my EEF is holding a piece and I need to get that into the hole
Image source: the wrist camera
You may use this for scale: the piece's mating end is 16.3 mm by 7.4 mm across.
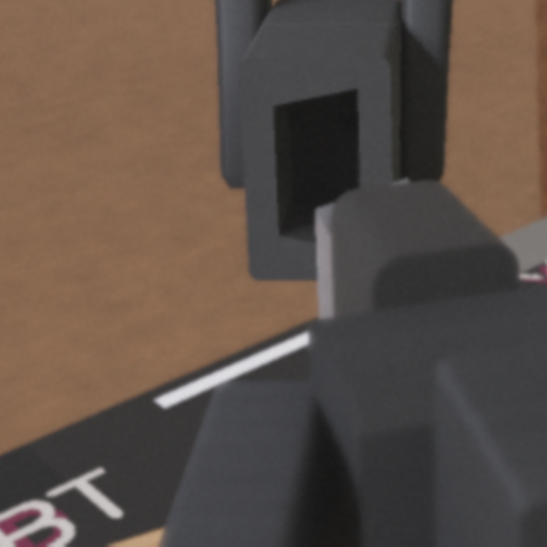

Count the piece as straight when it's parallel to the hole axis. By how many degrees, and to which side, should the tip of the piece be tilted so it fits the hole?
17.9° to the right
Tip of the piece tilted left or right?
Left
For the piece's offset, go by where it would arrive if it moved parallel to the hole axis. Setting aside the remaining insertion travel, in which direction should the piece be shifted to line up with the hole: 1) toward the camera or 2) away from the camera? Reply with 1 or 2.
2
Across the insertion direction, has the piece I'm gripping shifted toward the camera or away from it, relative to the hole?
It has shifted toward the camera.
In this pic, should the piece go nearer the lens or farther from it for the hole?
Farther
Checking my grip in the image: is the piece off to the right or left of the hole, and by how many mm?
Right, 5.8 mm
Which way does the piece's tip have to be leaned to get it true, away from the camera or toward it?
Toward
